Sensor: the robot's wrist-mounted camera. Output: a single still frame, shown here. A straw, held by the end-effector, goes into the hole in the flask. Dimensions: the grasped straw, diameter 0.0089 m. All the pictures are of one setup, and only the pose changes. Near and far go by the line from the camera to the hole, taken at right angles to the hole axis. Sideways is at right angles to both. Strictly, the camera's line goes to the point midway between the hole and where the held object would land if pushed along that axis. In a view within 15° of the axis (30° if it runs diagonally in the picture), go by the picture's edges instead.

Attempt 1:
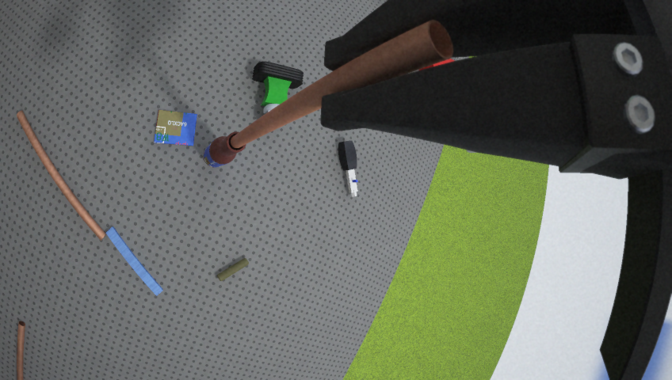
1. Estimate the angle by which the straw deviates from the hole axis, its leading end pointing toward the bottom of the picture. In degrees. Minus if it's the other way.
0
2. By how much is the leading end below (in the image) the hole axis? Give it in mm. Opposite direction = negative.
0.0
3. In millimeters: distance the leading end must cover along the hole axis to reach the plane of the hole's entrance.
Can't tell exactly from this far: about 0 to 11 mm. A closer look would help.

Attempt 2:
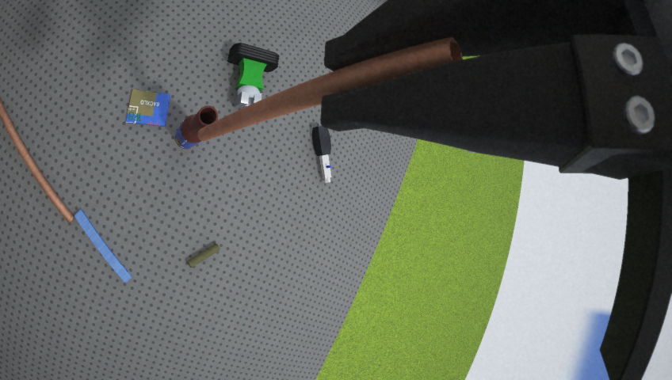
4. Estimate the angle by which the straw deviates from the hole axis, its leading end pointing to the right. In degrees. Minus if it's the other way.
-6
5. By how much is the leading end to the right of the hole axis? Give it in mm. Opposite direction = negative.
-2.5
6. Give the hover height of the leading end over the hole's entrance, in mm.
0.6 mm

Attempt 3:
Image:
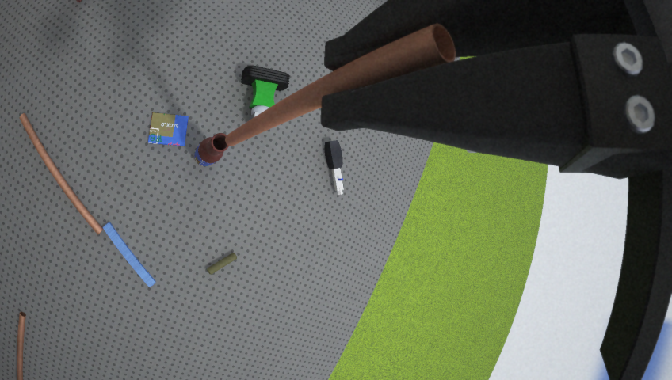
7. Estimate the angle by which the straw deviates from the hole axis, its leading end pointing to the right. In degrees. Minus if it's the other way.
-2
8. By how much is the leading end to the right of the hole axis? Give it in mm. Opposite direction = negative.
4.1
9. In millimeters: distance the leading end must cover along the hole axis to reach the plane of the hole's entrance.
Can't tell exactly when looking along the axis: about 9 to 32 mm. A side view would settle it.

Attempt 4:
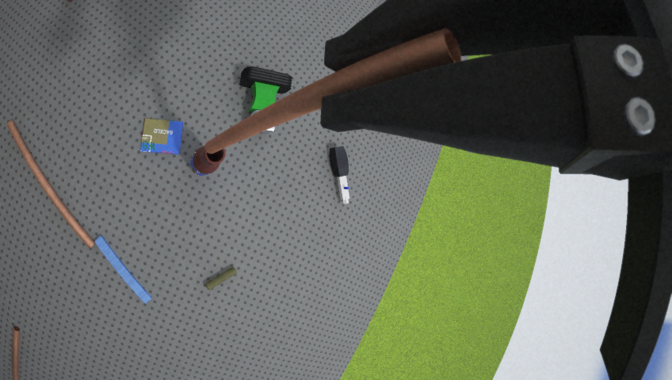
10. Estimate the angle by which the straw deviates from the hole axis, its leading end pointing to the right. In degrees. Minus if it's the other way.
-9
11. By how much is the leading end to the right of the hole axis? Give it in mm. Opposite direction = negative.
-3.4
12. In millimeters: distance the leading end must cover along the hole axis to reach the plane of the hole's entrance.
Can't tell exactly when looking along the axis: about 0 to 12 mm. A side view would settle it.

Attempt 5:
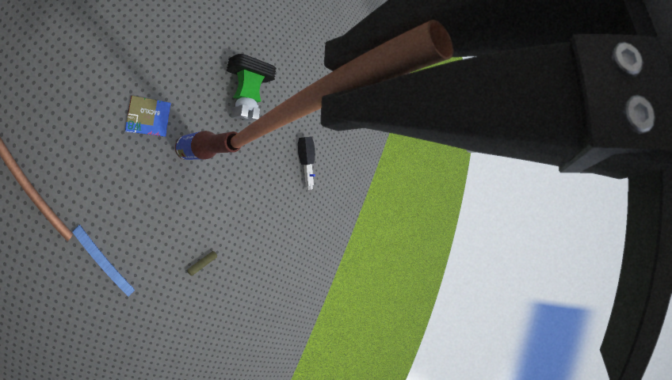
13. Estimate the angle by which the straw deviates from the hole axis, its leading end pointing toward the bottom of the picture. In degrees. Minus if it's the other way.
7
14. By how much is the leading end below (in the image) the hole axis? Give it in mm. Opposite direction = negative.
0.2
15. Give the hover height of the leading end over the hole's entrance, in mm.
1.5 mm

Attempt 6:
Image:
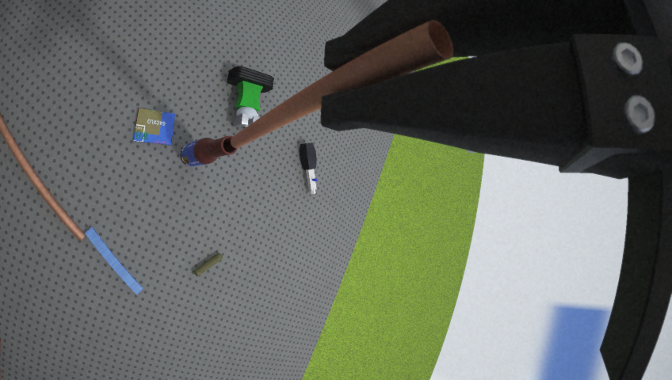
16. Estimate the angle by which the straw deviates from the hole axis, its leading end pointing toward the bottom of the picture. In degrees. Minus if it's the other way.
5
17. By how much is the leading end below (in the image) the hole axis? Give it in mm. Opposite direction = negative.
-1.1
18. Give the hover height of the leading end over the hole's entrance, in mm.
18.9 mm

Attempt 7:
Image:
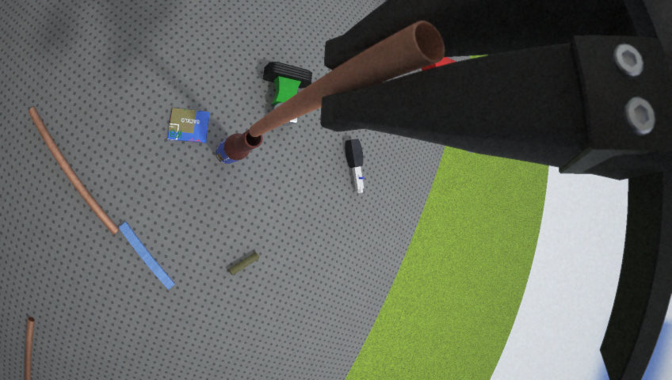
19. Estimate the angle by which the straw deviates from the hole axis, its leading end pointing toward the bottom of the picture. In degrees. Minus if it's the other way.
0
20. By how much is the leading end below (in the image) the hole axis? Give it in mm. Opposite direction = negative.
-4.0
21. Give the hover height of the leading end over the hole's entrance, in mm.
5.5 mm

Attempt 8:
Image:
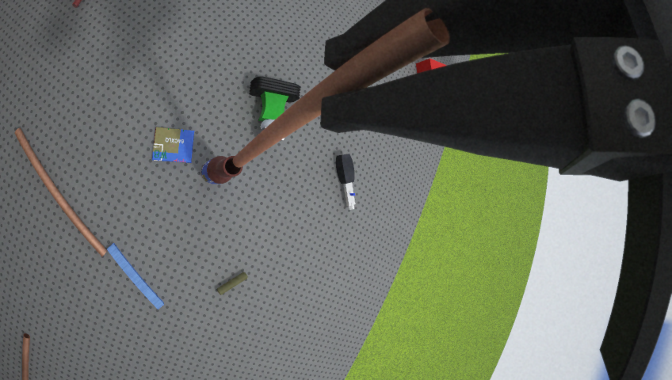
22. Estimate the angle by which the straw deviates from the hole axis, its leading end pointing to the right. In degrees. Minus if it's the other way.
1
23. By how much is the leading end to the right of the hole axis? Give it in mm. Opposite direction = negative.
3.2
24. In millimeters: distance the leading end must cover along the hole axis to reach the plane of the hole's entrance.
Can't tell exactly when looking along the axis: about 0 to 15 mm. A side view would settle it.
